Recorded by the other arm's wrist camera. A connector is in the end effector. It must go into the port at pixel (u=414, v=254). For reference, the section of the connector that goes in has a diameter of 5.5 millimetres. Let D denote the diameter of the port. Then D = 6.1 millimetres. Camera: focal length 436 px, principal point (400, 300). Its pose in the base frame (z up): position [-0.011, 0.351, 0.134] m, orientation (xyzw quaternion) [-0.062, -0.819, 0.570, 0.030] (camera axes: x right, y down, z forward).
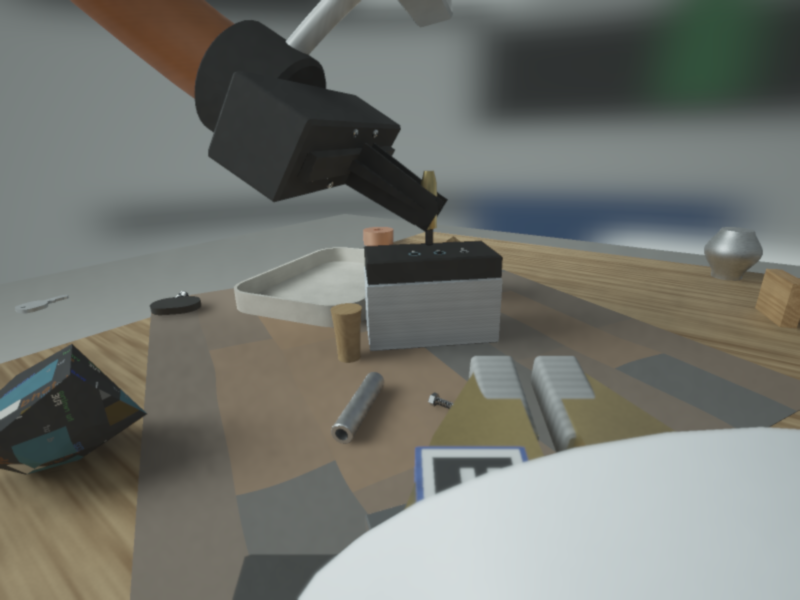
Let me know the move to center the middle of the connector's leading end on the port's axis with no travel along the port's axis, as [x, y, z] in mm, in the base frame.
[8.5, -7.1, 0.0]
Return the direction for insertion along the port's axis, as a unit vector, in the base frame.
[0.00, 0.00, -1.00]
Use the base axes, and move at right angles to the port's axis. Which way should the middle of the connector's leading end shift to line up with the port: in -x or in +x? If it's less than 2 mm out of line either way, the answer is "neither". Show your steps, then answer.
Move right ≈ -9.6 mm, along [-0.98, 0.18, 0.00]
Move away from the camera ≈ 5.4 mm, along [-0.18, -0.98, 0.00]
x: -9.6 × -0.98 + 5.4 × -0.18 = 8.4 mm
=> +x
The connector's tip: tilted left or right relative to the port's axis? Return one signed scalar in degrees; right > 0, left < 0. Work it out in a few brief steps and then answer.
Tip at (429, 244)
30 mm back along its center line: (429, 197)
If it were straight, that would be at (429, 197)
The difference has a component of 0.4 px left
At about 1.62 px/mm, that's 0.4 / 1.62 = 0.2 mm
Its back end leans asin(0.2 / 30) = 0° that way
=> 0
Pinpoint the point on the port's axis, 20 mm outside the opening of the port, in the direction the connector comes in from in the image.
(414, 223)
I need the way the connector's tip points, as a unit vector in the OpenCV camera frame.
[0.03, 0.94, 0.35]
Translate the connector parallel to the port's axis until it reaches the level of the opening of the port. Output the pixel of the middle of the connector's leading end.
(429, 256)
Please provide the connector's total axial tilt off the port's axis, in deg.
1
